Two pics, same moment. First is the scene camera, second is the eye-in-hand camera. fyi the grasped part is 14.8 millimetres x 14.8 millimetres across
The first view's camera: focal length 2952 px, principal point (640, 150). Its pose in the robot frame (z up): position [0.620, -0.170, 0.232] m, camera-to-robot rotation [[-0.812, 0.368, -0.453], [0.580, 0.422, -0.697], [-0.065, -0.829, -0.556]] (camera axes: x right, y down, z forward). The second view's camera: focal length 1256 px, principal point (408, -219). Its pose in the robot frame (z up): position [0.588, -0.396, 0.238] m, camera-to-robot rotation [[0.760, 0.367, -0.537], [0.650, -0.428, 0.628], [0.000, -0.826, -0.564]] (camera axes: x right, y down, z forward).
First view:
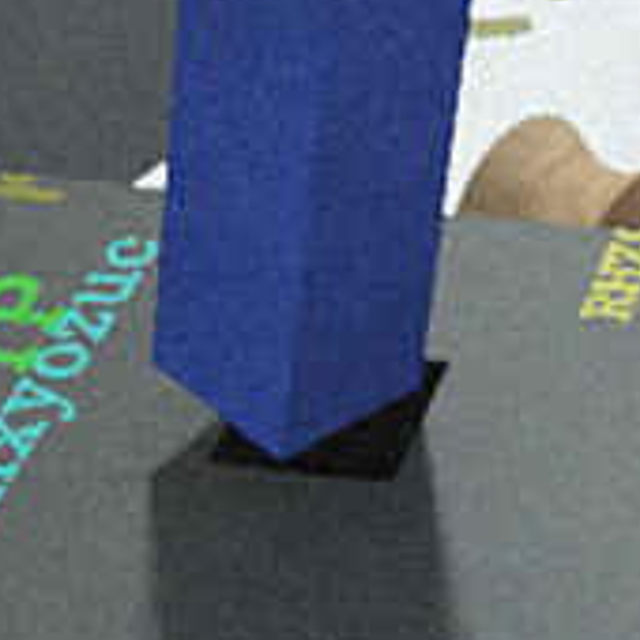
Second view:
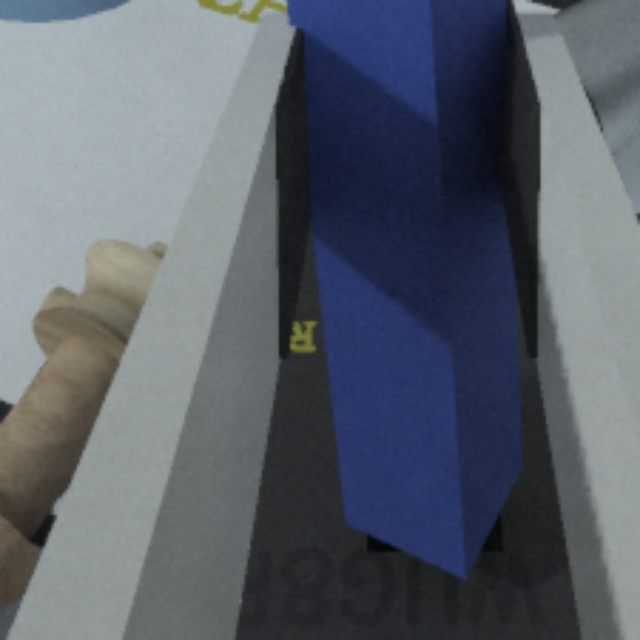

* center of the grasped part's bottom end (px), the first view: (286, 374)
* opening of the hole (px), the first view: (330, 410)
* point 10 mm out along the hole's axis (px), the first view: (314, 309)
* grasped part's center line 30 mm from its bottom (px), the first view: (321, 49)
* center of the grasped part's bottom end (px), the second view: (435, 495)
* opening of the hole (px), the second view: (433, 481)
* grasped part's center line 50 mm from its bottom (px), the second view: (409, 134)
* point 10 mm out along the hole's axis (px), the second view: (434, 436)
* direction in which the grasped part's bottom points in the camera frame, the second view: [0.06, 0.92, 0.38]
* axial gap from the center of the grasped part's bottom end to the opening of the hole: 3.4 mm
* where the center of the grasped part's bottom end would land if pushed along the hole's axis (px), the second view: (435, 509)
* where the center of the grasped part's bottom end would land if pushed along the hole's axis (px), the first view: (292, 407)

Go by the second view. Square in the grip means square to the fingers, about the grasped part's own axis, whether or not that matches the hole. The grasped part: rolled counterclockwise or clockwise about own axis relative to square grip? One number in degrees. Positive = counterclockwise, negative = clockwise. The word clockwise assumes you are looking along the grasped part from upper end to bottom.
-28

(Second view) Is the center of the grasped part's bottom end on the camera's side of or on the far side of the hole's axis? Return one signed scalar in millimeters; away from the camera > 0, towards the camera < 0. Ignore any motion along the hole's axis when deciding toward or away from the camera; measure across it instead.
-3.1

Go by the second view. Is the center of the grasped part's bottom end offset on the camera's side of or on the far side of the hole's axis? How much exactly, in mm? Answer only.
camera's side, 3.1 mm

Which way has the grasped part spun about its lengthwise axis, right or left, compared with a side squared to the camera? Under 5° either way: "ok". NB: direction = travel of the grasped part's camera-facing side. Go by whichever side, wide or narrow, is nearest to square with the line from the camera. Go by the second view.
left

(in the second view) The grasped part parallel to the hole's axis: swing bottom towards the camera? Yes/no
no

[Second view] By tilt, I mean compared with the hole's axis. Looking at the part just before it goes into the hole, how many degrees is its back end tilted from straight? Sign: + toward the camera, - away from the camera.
-12°

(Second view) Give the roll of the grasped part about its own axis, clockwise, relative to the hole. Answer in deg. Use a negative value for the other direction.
28

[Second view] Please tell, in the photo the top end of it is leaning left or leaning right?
left

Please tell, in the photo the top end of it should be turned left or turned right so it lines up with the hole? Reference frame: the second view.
right
